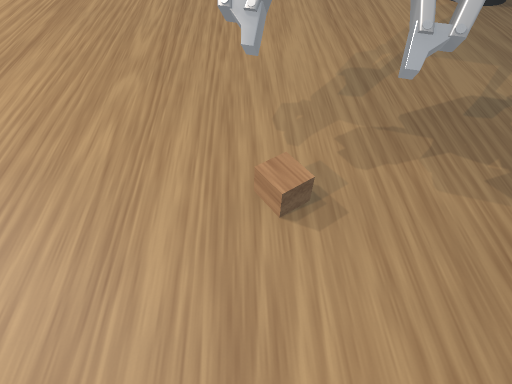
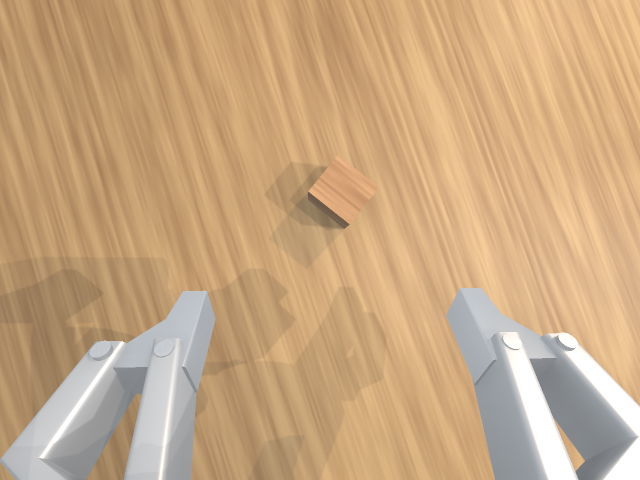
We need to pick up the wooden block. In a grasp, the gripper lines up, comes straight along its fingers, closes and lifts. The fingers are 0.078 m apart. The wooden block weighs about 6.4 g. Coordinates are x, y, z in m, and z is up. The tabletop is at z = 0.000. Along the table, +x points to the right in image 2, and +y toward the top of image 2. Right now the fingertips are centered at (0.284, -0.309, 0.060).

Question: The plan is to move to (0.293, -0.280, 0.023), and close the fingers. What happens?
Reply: The fingers miss it, and close on air.

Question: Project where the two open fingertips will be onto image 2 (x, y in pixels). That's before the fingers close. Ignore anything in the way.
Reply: (256, 227) and (430, 227)

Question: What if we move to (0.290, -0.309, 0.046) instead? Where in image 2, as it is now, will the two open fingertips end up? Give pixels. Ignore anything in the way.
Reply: (238, 300) and (448, 297)

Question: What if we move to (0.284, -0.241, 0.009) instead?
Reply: (244, 150) and (400, 152)

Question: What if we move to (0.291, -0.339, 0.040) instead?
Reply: (242, 380) and (446, 375)

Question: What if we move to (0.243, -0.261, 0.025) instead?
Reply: (141, 182) and (322, 183)

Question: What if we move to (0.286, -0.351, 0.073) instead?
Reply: (202, 469) and (485, 458)

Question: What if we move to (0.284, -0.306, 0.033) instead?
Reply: (231, 289) and (421, 287)

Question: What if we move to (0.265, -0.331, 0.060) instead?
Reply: (148, 377) and (397, 371)
